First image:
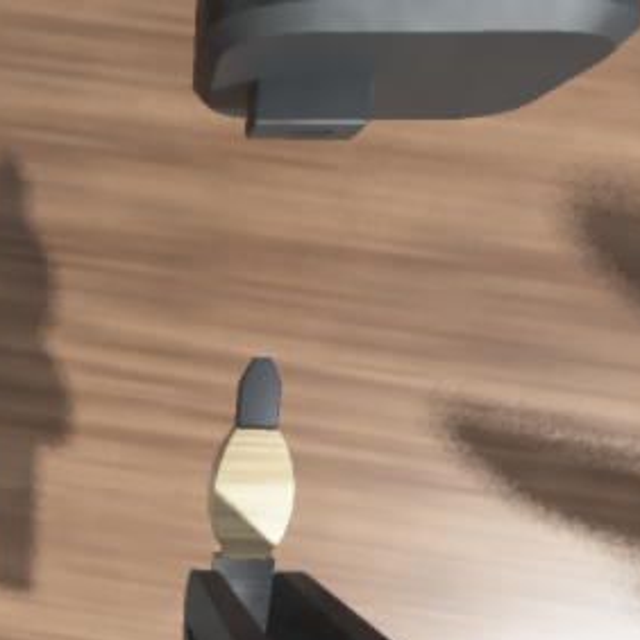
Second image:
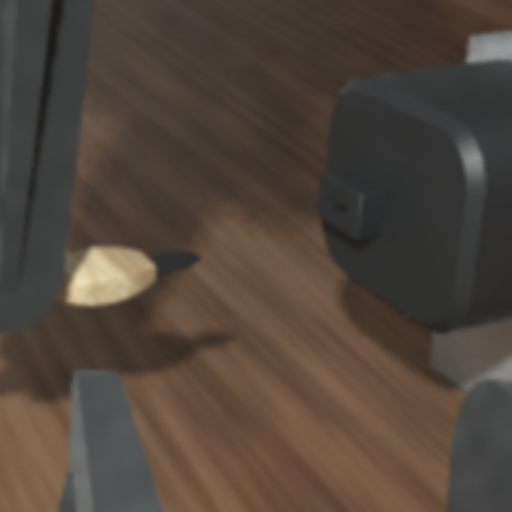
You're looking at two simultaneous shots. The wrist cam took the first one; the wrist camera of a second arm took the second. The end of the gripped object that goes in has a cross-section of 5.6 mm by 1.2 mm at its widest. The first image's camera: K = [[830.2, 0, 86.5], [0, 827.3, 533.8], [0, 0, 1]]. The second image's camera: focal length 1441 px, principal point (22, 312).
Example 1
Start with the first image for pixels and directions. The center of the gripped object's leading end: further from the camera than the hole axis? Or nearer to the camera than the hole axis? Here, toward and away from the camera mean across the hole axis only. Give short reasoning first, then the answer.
The first image: tip at (262, 357), hole at (304, 132)
The second image: tip at (197, 256), hole at (337, 206)
Let g be the gap along the axis, d the offset away from the first image's camera, and s the offset to the right in the first image
s ≈ -3.0 mm
In the first image it looks 26.0 mm out along the axis: 0.98 g + 0.2 d = 26.0
In the second image it looks 4.3 mm across the axis (down is positive): 0.96 d + 0.28 s = 4.3
Solving: g = 25.4 mm, d = 5.4 mm
Final answer: further
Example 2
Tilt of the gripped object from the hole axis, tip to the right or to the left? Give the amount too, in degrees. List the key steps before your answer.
Tip at (262, 357)
30 mm back along its center line: (241, 578)
If it were straight, that would be at (247, 580)
The difference has a component of 6.1 px to the left
At about 7.41 px/mm, that's 6.1 / 7.41 = 0.8 mm
Its back end leans asin(0.8 / 30) = 2° that way, so its tip points to the right
Final answer: right, 2 degrees
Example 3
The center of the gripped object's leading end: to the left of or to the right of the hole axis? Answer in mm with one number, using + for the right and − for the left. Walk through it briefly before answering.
Tip at (262, 357), hole at (304, 132)
Gap along the axis ≈ 25.4 mm
Pushed straight in, it lands at (277, 143)
Its miss has a component of 26.5 px to the left
Scale that way ≈ 8.77 px/mm
Offset = 26.5 / 8.77 = 3.0 mm
Final answer: -3.0
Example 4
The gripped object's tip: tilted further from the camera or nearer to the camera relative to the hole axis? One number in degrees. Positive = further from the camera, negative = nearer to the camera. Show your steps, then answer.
If it were straight, the gripped object would be seen about 92° from end-on
It's seen about 93° from end-on
Its back end leans 93 - 92 = 1° further from the camera, so its tip points nearer to the camera
Final answer: -1
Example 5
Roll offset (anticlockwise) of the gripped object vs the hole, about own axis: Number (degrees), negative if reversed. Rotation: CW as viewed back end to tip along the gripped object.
-4
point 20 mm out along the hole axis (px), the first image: (290, 313)
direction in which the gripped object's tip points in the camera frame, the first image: [0.04, -0.96, -0.27]
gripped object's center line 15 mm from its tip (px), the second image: (115, 272)
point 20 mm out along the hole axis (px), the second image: (234, 223)
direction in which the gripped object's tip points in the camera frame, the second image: [0.93, -0.19, 0.30]
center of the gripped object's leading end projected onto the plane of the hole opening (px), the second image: (327, 233)
